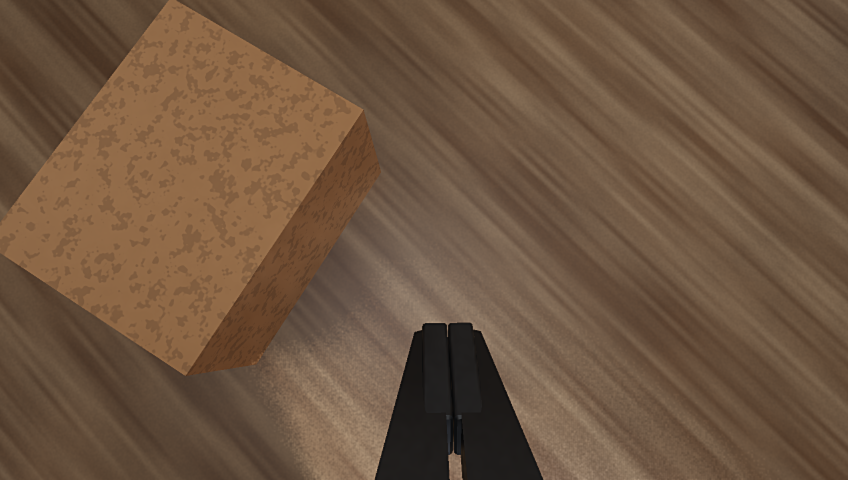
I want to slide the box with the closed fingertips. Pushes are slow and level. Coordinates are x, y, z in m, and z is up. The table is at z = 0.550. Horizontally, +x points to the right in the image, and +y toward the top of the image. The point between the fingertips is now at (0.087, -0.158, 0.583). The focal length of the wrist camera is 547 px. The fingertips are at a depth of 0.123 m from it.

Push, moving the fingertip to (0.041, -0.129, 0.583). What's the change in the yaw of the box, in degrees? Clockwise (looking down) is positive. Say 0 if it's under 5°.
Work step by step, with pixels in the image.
The push goes from (447, 339) to (249, 215).
In the image, it goes mostly left.
The center of mass is at (218, 201). Projected to the push's height, it's at (202, 190).
The push's line passes through the center of mass.
Pushing left, through the center of mass, slides it with almost no turn.
Answer: 0

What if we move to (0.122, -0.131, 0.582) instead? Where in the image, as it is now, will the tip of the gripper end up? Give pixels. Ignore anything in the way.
(596, 224)

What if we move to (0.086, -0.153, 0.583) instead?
(439, 317)

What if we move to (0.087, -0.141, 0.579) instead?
(446, 268)

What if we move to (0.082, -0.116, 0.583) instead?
(425, 160)
